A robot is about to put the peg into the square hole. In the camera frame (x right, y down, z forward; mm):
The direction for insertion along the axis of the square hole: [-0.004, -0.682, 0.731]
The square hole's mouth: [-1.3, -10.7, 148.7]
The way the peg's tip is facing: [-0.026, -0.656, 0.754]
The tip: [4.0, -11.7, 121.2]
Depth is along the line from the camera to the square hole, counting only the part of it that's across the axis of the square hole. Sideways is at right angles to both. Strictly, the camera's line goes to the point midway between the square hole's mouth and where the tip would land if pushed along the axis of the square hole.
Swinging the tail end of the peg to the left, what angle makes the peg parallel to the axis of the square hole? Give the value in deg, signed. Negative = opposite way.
+1
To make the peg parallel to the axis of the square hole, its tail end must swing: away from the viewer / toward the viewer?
Away
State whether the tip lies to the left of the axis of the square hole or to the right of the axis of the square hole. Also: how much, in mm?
5.6 mm right
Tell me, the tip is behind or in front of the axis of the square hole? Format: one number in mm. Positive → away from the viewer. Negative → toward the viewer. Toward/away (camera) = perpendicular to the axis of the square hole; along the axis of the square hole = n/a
-19.4
